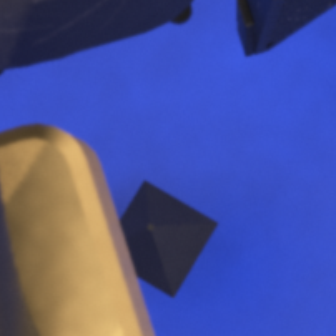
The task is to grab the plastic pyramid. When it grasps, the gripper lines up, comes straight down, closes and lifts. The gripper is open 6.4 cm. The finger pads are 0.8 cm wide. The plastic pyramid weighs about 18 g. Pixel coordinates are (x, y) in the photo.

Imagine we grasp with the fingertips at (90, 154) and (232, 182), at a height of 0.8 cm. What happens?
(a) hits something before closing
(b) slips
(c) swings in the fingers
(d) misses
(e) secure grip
d
